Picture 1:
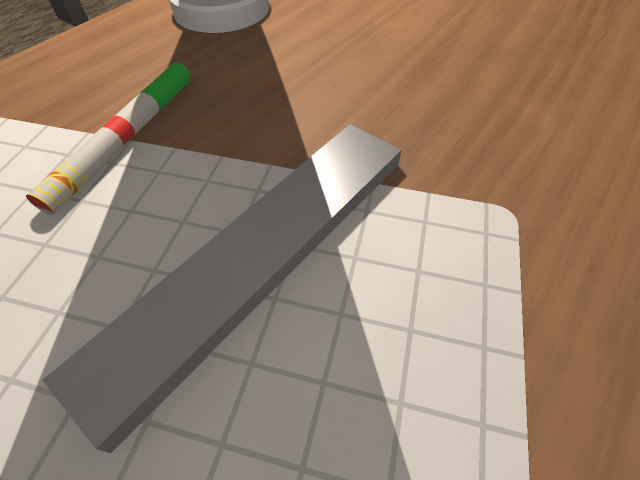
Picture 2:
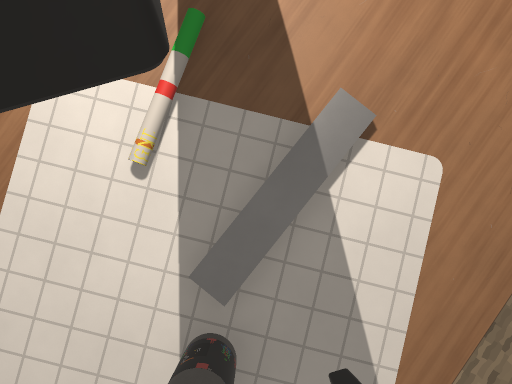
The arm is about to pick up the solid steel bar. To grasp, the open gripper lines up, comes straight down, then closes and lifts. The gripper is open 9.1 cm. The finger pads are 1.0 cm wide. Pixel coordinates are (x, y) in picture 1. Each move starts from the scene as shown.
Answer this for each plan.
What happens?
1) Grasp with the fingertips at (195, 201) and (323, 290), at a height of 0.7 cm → It's held firmly, and lifts cleanly.
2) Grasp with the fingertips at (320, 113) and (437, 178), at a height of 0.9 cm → It swings in the fingers, since they grip too far from its center of mass.
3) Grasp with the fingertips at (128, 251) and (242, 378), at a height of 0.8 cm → It swings in the fingers, since they grip too far from its center of mass.
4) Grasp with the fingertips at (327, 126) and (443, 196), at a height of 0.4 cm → It swings in the fingers, since they grip too far from its center of mass.
